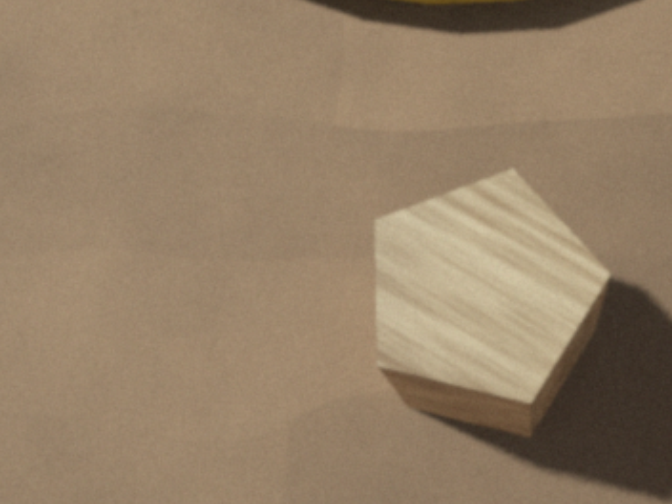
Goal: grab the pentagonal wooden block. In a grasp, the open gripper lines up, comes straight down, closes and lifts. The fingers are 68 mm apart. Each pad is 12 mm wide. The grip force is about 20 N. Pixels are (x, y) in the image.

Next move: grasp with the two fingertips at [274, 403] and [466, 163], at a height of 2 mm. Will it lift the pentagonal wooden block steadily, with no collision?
No
